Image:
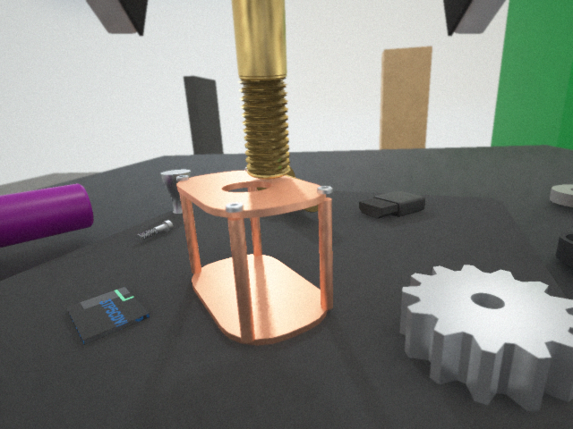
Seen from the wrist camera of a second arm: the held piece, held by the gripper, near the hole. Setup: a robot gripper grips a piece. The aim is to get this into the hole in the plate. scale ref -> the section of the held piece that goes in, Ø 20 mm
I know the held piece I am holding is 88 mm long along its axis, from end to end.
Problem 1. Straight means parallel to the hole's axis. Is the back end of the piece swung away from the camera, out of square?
No
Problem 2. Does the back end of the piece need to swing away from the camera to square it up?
Yes
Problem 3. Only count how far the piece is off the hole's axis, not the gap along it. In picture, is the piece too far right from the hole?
Yes
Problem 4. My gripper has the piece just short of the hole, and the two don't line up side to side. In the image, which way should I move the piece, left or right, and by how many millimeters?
Left, 9.6 mm
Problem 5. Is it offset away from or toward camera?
Away
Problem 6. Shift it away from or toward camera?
Toward
